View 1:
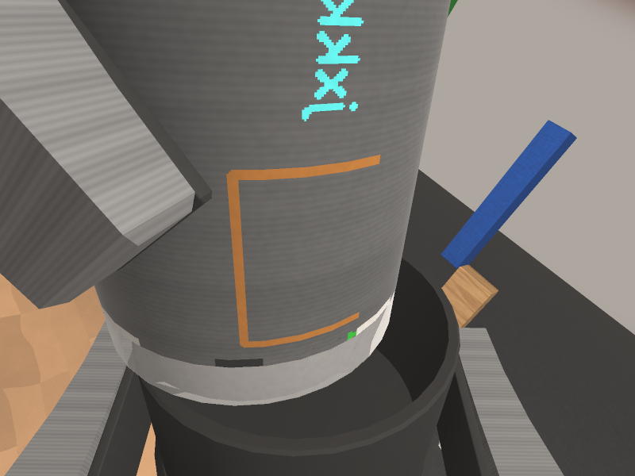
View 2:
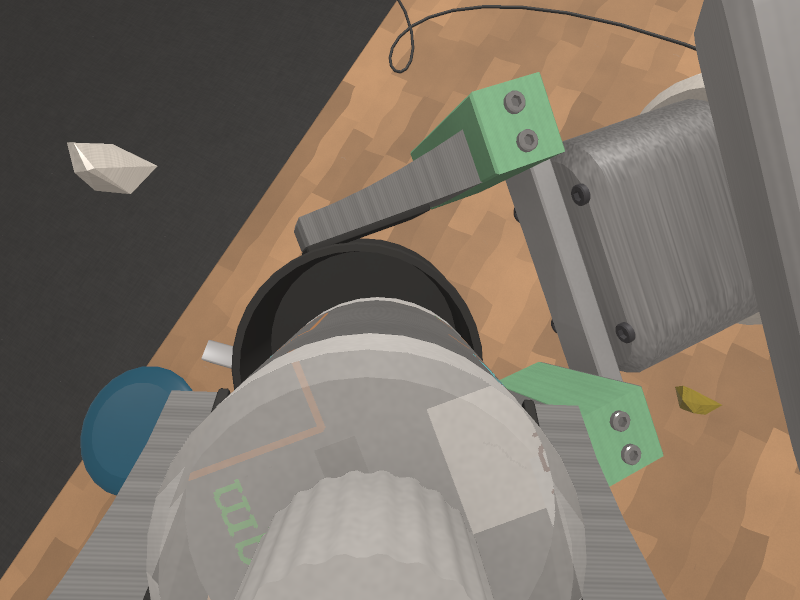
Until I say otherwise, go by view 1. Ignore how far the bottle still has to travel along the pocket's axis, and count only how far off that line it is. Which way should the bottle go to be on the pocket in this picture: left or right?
right

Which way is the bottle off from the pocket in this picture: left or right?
left

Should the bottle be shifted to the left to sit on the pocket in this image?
No

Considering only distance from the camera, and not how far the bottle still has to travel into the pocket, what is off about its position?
It is too close to the camera
